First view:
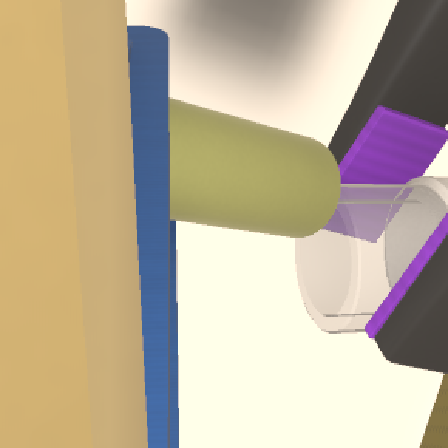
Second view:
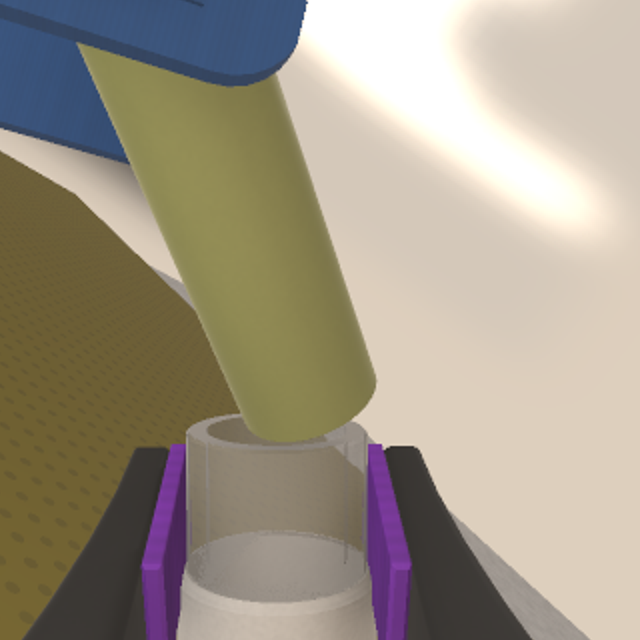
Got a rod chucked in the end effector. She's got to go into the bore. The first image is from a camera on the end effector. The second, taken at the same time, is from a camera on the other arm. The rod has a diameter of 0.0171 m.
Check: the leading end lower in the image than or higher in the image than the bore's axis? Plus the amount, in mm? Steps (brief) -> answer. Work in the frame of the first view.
Leading end at (298, 186), bore at (324, 257)
Gap along the axis ≈ 6.9 mm
Pushed straight in, it lands at (334, 186)
Its miss has a component of 70.4 px up in the image
Scale that way ≈ 5.92 px/mm
Offset = 70.4 / 5.92 = 11.9 mm
Answer: higher, 11.9 mm
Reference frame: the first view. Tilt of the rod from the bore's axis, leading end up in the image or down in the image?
down
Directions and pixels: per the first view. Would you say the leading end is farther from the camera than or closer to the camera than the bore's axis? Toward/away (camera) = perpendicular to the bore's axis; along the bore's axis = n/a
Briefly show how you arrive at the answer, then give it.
The first view: leading end at (298, 186), bore at (324, 257)
The second view: leading end at (309, 395), bore at (276, 428)
Let g be the gap along the axis, d the offset away from the first view's camera, and s the offset downward in the first view
s ≈ -11.9 mm
In the first view it looks 3.8 mm out along the axis: 0.9 g + 0.44 d + 0.02 s = 3.8
In the second view it looks 4.0 mm across the axis (right is positive): 0.77 d - 0.64 s = 4.0
Solving: g = 6.8 mm, d = -4.7 mm
Answer: closer
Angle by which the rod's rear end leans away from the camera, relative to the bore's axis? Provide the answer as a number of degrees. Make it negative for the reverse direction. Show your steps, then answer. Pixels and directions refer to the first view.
If it were straight, the rod would be seen about 65° from end-on
It's seen about 36° from end-on
Its rear end leans 65 - 36 = 29° closer to the camera, so its leading end points farther from the camera
Answer: -29
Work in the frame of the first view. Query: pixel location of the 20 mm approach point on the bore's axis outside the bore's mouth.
(216, 259)
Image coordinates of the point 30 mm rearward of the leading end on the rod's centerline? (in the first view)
(180, 161)
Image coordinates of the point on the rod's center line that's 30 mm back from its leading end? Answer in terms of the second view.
(223, 172)
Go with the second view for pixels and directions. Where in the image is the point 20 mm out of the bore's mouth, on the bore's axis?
(276, 285)
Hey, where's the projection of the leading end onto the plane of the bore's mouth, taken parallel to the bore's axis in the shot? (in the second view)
(309, 450)
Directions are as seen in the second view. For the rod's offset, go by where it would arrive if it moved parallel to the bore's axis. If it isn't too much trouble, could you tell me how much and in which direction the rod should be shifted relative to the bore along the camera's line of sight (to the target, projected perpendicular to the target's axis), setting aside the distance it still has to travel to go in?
12.1 mm away from the camera
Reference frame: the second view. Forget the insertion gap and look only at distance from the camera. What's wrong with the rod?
Too close to the camera.
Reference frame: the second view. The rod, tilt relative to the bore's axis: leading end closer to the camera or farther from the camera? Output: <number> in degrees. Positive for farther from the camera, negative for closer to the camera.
25
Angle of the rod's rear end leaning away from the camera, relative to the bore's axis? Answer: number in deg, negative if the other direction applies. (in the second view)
-25
